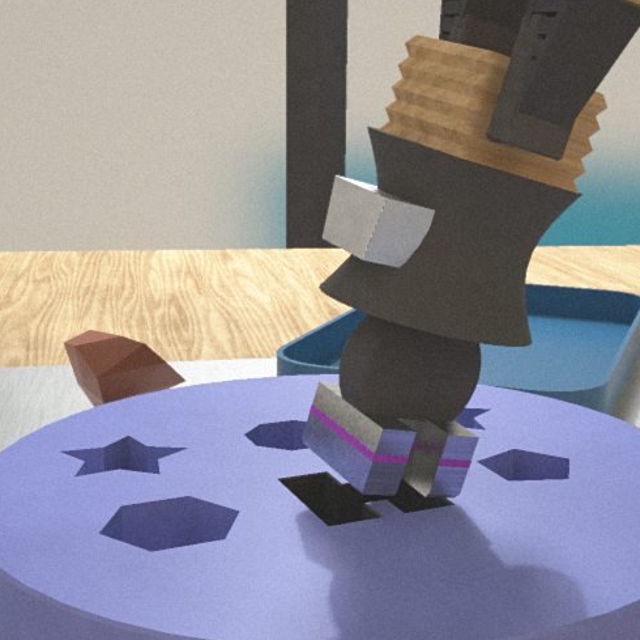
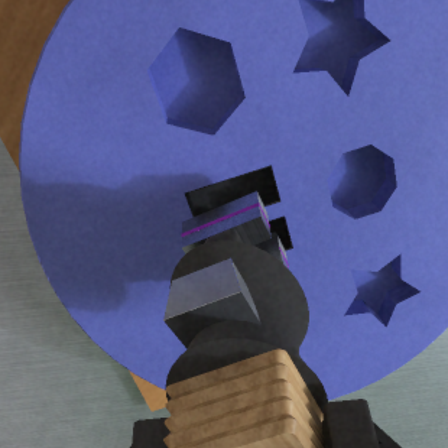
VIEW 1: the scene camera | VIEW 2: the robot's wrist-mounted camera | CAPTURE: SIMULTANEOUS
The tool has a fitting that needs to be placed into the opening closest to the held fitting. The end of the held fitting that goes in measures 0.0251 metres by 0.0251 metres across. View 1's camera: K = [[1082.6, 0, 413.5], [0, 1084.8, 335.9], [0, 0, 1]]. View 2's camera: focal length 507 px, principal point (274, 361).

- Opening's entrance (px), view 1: (363, 491)
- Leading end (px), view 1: (378, 470)
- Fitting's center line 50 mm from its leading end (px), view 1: (451, 244)
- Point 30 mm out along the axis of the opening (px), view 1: (366, 354)
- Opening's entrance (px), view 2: (241, 222)
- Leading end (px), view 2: (235, 235)
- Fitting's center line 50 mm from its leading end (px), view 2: (246, 351)
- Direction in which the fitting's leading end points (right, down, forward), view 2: [-0.10, -0.76, 0.64]
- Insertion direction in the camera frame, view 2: [-0.14, -0.55, 0.82]
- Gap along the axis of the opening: 5.3 mm
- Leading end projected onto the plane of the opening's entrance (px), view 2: (234, 230)
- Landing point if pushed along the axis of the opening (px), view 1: (378, 494)
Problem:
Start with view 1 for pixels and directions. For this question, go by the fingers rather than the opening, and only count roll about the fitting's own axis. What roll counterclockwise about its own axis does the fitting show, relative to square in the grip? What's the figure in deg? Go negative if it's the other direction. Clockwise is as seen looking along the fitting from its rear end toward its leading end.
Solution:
20
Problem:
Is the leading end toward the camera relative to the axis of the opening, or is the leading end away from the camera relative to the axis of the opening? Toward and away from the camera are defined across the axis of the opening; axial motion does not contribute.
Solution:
Toward
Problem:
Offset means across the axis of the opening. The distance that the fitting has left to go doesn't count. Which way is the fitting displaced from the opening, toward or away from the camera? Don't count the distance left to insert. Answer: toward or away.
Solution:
toward
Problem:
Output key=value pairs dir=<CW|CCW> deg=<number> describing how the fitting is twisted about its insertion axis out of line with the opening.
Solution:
dir=CCW deg=8
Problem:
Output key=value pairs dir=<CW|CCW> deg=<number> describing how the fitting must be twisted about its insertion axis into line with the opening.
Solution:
dir=CW deg=8
